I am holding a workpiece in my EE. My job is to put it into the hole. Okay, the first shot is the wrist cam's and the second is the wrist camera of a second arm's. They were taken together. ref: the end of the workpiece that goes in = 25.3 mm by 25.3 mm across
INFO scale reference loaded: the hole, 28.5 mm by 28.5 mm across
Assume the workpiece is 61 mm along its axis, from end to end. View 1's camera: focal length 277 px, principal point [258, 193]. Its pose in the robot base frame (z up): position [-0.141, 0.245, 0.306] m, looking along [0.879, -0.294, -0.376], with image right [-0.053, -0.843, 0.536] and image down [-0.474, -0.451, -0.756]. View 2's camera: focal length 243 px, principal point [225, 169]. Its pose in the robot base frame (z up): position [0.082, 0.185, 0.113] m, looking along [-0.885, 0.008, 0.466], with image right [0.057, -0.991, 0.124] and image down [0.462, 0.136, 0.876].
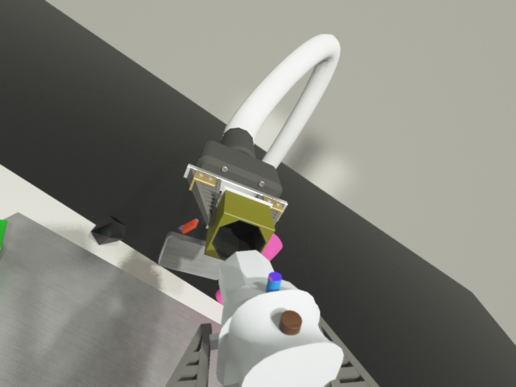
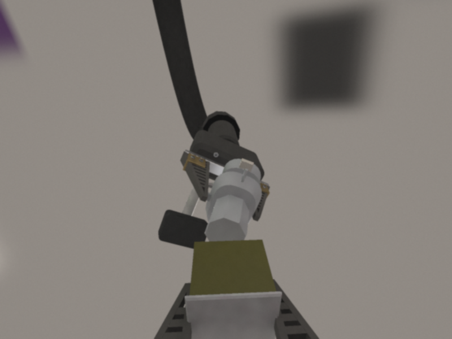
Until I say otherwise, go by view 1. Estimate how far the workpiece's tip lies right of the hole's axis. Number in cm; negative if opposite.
0.2
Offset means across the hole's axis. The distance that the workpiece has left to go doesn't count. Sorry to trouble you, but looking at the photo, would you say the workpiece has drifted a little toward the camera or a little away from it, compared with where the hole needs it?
toward
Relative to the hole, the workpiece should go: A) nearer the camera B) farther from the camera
B
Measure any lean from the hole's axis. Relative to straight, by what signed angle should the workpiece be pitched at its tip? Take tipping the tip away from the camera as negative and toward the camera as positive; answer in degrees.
-1.9°
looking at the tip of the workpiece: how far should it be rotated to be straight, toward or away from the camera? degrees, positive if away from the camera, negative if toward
+1.9°
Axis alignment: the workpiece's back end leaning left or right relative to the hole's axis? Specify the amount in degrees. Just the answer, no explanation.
right, 11.5°
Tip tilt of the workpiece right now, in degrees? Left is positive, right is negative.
+11.5°
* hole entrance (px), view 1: [239, 243]
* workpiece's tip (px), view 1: [243, 269]
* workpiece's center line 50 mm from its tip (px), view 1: [274, 368]
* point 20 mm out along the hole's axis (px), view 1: [239, 265]
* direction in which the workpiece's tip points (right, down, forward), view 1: [-0.27, -0.47, 0.84]
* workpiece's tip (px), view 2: [225, 235]
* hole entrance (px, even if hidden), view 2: [228, 264]
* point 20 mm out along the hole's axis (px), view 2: [226, 238]
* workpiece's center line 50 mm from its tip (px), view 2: [233, 196]
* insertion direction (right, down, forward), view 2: [0.05, 0.44, -0.90]
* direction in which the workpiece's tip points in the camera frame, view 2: [-0.14, 0.38, -0.91]
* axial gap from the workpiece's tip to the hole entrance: 2.9 cm
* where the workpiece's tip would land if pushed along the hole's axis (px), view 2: [227, 272]
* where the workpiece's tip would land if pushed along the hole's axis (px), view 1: [242, 235]
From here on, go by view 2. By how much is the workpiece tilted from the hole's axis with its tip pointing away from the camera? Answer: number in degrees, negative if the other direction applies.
-3.8
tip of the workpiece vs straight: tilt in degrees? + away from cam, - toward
-3.8°
